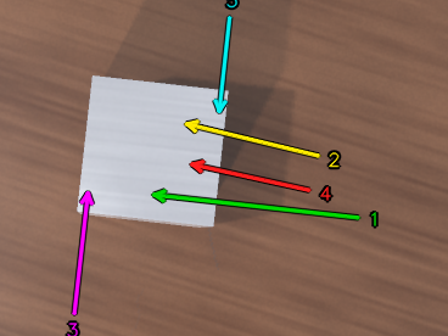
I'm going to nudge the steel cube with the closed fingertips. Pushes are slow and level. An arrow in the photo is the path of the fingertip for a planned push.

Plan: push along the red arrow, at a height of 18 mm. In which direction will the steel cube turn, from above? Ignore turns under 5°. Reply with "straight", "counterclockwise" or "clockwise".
straight

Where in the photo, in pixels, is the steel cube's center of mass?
[149, 156]

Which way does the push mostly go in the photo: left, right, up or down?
left
